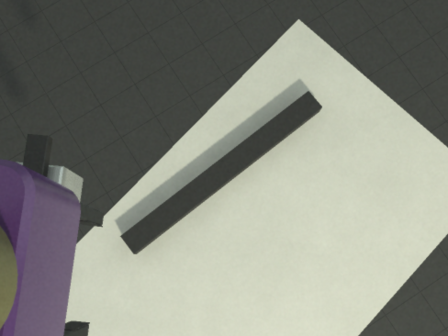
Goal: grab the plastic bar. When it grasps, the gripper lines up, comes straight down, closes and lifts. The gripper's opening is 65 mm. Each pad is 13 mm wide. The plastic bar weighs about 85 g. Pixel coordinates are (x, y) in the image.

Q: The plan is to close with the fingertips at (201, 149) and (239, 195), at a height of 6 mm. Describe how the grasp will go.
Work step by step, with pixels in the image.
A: Way in: clear.
The fingers overlap it by 10 mm from their tips.
Width at the pads: 23 mm
Once gripped, the pads press on it head-on.
Weight: about 85 g
Center of mass: (223, 171), 3 mm horizontally from the middle of where it's gripped
The pads can hold that.
Answer: It's held firmly, and lifts cleanly.
